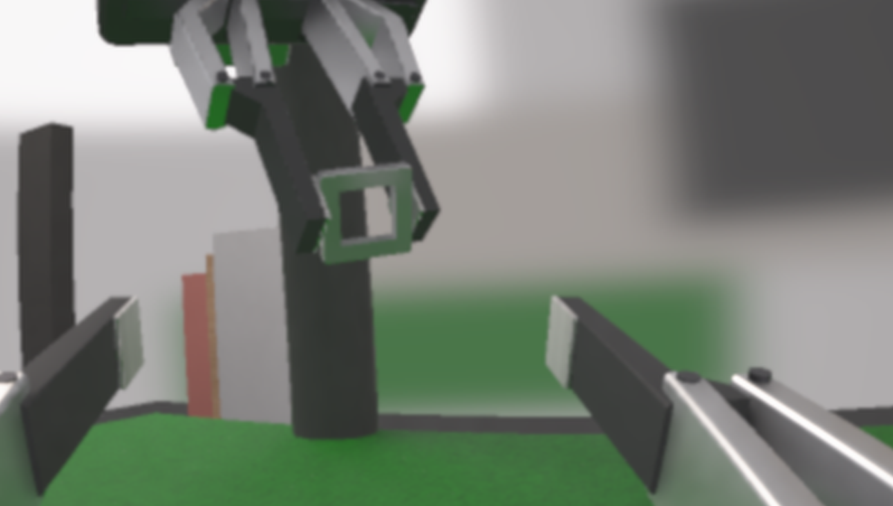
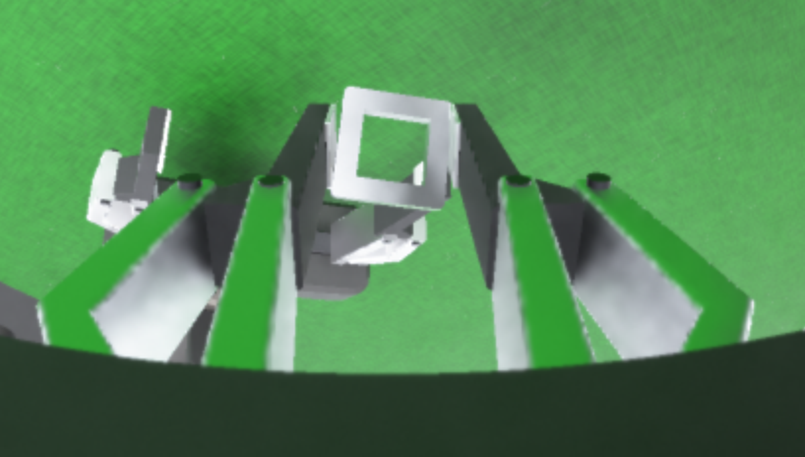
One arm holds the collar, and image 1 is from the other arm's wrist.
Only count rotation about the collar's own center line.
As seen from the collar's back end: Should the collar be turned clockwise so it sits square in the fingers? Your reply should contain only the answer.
No

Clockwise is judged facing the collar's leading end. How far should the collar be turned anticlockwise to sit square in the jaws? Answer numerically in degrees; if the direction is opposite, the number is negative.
-6.2

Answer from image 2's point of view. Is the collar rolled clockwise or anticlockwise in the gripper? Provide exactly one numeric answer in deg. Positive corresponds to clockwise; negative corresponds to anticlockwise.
6.2
